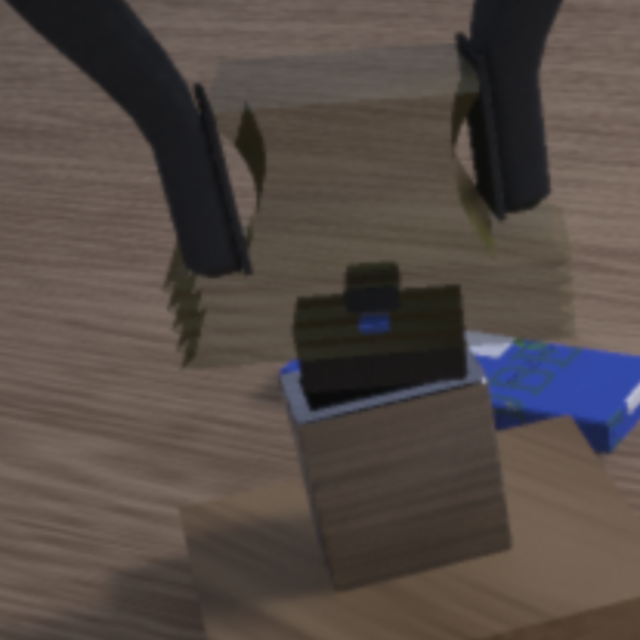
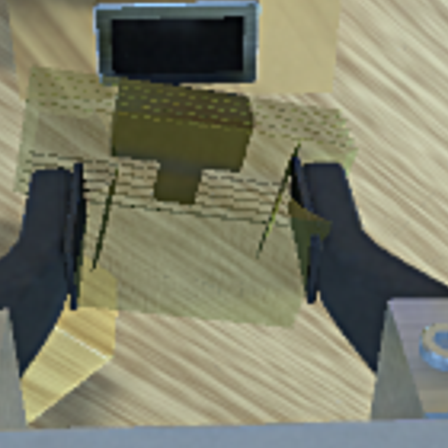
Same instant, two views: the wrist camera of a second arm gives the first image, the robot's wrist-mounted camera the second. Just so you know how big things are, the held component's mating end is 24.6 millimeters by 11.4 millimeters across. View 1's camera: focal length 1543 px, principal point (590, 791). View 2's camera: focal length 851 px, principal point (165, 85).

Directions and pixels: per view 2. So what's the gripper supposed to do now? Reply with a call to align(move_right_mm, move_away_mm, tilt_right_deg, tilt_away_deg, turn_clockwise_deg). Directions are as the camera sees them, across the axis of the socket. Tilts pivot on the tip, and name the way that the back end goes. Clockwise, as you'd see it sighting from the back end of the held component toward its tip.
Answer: align(0.5, -10.5, -3, 0, -13)
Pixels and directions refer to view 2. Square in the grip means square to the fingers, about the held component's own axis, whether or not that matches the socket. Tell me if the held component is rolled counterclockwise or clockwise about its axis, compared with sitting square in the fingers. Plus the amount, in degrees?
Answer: 13 degrees clockwise
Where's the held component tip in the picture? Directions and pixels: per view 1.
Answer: (387, 369)
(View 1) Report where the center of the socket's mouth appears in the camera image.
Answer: (381, 377)
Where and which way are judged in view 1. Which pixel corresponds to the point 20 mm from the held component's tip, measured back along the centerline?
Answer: (368, 240)
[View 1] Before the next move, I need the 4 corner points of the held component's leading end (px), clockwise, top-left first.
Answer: (311, 359), (462, 347), (464, 379), (308, 392)
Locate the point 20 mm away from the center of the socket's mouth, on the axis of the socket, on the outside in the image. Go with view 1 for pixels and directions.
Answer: (357, 255)
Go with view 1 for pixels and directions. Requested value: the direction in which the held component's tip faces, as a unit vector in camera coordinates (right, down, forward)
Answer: [0.05, 0.74, 0.67]
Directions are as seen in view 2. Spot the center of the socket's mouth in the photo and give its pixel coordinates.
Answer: (177, 46)
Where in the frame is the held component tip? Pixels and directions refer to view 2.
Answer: (178, 109)
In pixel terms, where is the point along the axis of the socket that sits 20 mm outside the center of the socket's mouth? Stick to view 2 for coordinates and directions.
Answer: (180, 102)
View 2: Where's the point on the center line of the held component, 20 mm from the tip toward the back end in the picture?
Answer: (186, 173)
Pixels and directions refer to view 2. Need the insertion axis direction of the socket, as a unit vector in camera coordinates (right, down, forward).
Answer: [-0.01, -0.52, 0.85]
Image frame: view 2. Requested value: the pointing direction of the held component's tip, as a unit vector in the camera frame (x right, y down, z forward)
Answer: [-0.06, -0.52, 0.85]
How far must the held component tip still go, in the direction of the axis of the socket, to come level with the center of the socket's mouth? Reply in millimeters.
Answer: 6 mm
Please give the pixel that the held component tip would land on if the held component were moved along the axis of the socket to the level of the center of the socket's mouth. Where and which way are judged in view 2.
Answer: (177, 92)
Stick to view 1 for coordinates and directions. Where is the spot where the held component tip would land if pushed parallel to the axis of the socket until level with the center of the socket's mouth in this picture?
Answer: (394, 406)
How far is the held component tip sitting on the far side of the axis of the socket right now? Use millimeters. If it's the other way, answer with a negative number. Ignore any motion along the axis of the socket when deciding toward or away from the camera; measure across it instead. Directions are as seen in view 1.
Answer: -10
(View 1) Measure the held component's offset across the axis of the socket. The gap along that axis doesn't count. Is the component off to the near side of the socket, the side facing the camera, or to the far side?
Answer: near
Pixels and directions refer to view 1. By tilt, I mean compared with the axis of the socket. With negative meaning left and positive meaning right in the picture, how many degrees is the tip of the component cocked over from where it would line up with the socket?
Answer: -3°
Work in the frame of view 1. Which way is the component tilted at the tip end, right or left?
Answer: Left
